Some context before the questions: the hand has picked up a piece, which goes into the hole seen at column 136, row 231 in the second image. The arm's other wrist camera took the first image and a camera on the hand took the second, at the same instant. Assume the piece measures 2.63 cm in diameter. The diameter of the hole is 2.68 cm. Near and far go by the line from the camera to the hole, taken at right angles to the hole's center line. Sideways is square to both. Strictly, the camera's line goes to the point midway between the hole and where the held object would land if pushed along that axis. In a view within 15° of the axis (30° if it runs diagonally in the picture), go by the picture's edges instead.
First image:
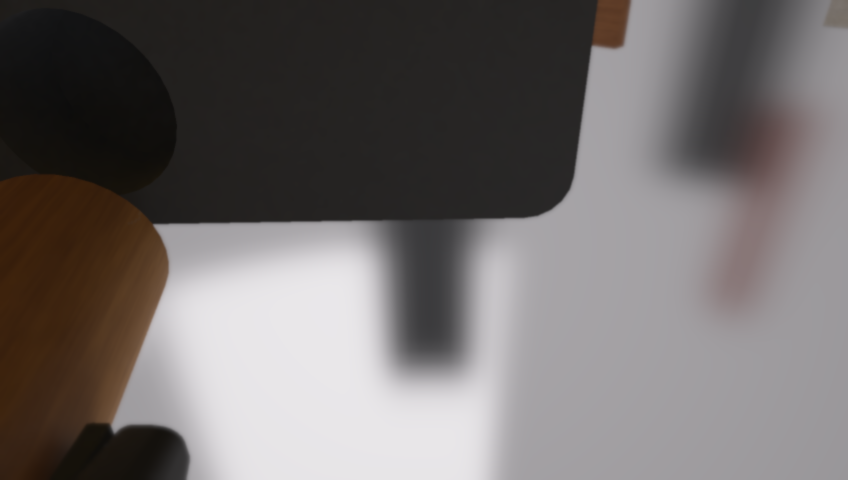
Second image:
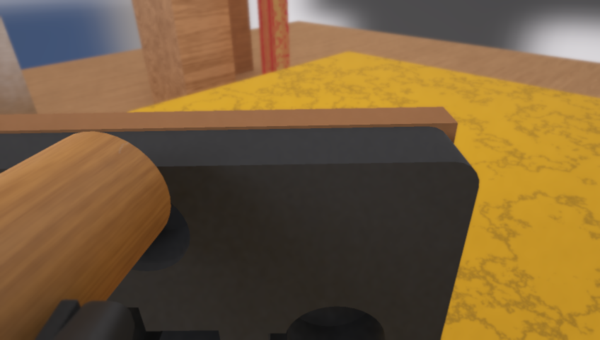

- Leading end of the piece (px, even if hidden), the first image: (75,249)
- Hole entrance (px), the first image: (79,110)
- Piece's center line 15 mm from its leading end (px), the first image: (30,316)
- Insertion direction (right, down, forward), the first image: [0.00, -0.52, 0.86]
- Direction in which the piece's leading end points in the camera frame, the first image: [-0.15, -0.55, 0.82]
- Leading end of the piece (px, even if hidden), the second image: (115,186)
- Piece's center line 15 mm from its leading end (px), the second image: (66,227)
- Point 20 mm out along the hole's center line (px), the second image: (100,292)
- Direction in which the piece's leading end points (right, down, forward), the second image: [0.15, -0.45, 0.88]
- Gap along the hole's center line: 8 mm
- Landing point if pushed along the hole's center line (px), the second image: (129,168)
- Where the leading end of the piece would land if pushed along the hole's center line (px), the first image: (102,223)
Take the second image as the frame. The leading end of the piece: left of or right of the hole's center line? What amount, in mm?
9 mm left
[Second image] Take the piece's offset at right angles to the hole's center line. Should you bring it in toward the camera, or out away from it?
Out away from it
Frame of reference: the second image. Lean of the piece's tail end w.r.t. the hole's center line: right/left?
Left
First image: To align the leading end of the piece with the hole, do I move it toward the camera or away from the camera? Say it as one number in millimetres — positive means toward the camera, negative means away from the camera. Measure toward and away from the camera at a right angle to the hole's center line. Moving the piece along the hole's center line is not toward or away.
12
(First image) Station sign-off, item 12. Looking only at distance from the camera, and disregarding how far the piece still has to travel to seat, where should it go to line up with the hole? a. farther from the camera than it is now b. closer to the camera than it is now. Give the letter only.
b
